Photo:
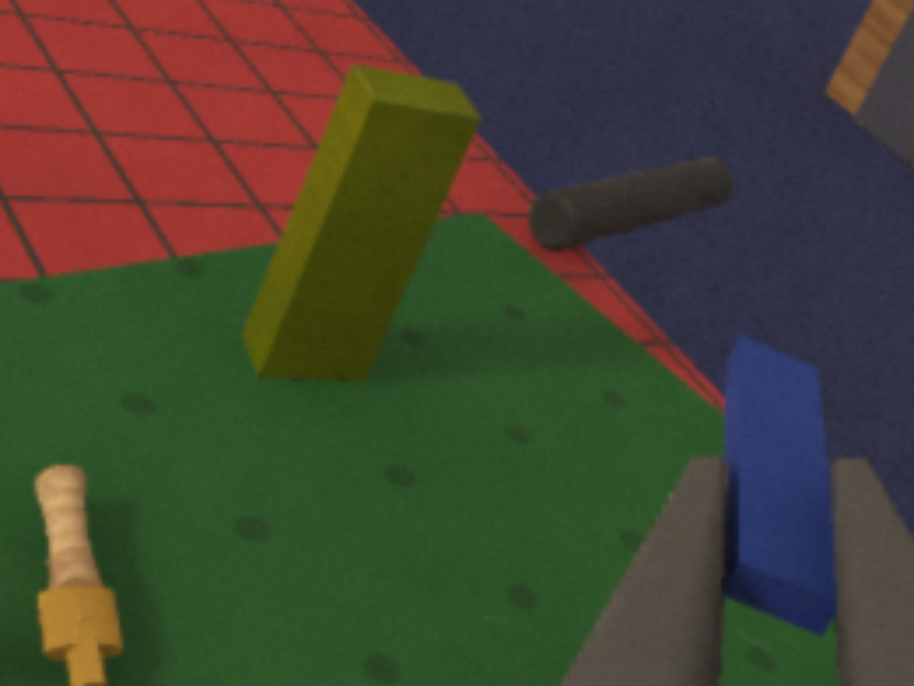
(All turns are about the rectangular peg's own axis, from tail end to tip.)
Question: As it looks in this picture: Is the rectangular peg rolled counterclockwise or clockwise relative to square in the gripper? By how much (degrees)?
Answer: Clockwise, 26°

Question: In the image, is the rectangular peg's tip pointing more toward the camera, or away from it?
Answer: Away

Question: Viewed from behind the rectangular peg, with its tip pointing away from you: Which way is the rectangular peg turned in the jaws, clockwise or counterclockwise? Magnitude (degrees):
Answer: Clockwise, 26°

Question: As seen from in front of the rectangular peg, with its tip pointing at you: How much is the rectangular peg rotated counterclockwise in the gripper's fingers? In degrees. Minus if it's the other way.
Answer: 26

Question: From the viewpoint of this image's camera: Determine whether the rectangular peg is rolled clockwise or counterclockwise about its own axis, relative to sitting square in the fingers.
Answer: Clockwise
